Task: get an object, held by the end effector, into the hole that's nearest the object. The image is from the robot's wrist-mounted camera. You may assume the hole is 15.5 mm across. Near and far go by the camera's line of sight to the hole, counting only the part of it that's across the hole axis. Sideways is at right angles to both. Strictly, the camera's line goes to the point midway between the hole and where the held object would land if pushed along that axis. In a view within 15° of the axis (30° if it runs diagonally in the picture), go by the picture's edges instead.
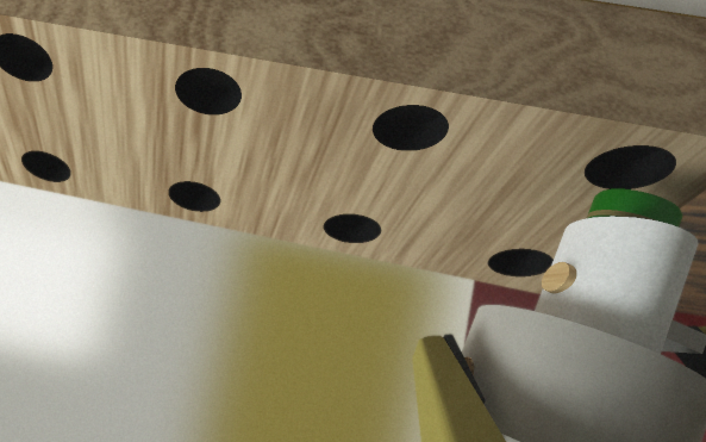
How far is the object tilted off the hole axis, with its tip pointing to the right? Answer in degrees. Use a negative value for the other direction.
23
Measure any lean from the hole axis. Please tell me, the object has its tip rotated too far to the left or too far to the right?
Too far to the right.
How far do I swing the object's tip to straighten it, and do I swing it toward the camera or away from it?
9°, away from the camera
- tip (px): [637, 204]
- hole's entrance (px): [628, 168]
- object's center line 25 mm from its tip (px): [597, 316]
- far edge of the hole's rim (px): [633, 188]
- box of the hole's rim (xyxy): [584, 145, 676, 189]
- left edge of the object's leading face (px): [597, 197]
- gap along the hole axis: 9 mm
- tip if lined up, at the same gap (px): [636, 204]
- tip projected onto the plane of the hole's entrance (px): [630, 168]
